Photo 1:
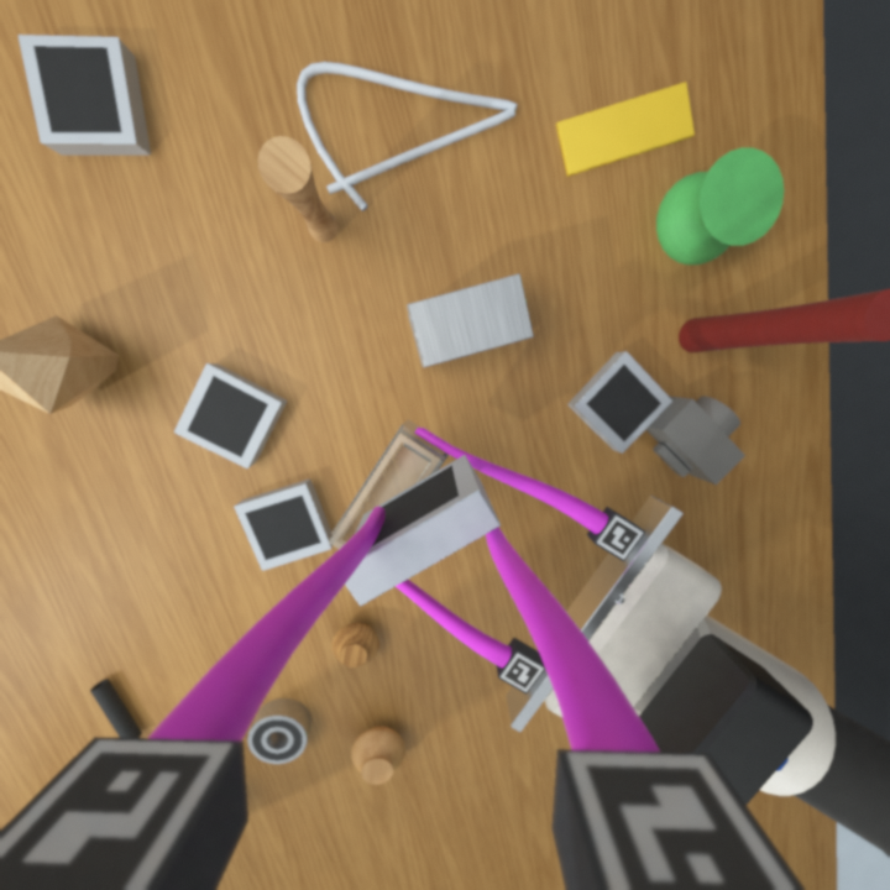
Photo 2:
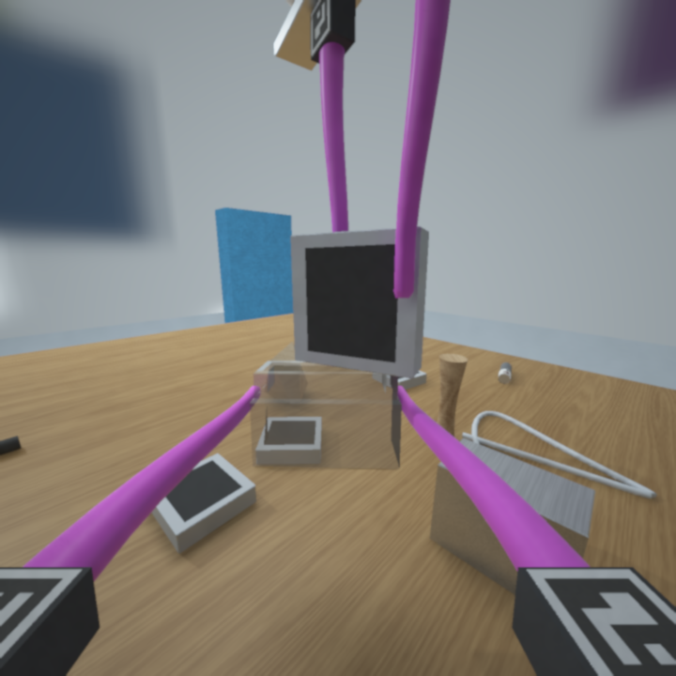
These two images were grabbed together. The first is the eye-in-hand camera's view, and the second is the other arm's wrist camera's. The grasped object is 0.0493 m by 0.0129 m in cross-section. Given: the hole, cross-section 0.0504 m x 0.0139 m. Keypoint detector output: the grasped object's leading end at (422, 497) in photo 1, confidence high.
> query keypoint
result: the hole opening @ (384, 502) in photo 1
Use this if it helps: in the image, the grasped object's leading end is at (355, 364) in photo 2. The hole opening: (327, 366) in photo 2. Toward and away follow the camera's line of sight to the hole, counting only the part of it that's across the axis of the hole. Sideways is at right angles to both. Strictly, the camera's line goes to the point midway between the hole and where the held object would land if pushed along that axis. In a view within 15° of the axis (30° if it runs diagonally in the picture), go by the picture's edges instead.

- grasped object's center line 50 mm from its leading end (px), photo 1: (418, 549)
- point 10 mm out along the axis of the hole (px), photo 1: (380, 509)
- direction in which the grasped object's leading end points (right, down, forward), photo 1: [-0.04, -0.18, 0.98]
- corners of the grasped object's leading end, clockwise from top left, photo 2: (296, 360), (311, 353), (419, 368), (412, 378)
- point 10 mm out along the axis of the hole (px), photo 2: (326, 344)
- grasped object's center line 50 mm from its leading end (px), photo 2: (356, 233)
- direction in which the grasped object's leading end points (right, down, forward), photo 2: [0.00, 0.98, 0.21]
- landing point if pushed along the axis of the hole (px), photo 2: (355, 374)
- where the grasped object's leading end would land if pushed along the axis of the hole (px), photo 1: (422, 494)

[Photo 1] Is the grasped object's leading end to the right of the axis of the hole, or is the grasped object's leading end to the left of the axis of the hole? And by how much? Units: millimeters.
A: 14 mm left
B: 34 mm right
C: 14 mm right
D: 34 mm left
C

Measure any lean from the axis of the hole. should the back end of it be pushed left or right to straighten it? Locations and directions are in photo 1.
left

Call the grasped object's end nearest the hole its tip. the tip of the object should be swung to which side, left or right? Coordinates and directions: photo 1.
right

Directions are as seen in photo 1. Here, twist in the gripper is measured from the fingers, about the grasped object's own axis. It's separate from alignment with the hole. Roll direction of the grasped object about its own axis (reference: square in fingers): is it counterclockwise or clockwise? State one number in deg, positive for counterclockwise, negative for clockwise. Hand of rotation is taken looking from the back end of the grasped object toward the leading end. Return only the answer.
31.9

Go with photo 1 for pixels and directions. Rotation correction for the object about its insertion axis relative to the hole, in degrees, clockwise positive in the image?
-25.6

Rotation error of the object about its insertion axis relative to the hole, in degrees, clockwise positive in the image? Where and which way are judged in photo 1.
+25.6

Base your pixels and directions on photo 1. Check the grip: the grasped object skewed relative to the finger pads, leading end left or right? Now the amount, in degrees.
left, 2.8°

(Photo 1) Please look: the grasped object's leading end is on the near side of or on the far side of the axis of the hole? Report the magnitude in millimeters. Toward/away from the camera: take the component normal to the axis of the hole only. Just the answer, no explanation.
near side, 10 mm

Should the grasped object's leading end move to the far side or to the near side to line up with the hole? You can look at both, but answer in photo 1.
far side

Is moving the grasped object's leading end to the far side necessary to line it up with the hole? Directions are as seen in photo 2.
yes

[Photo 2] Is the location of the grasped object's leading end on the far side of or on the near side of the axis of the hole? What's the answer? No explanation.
near side
